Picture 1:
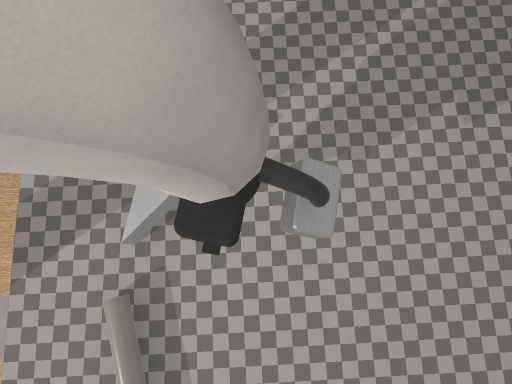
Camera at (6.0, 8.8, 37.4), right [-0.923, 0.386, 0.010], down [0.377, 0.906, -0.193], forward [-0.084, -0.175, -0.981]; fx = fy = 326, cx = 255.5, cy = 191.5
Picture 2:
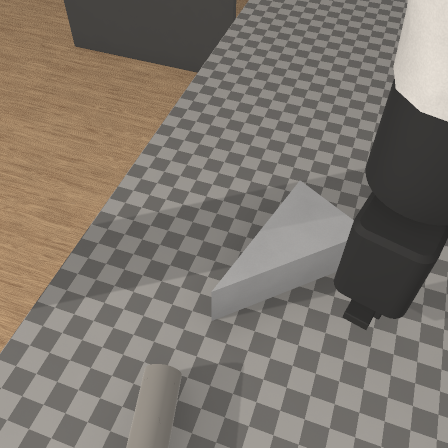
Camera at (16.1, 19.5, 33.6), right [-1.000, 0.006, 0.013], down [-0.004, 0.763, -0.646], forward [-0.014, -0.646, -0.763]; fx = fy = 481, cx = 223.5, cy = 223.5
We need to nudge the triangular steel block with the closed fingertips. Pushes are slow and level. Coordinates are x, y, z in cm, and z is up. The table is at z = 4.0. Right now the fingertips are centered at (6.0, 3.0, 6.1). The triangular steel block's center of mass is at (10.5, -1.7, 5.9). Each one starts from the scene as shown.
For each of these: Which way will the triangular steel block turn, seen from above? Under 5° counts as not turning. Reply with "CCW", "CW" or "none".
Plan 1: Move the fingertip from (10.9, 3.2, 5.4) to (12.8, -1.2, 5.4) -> CW
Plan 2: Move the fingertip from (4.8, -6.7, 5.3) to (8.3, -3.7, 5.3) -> none
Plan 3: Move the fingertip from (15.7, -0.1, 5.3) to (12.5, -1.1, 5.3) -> CCW
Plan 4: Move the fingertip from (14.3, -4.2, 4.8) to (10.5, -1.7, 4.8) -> none
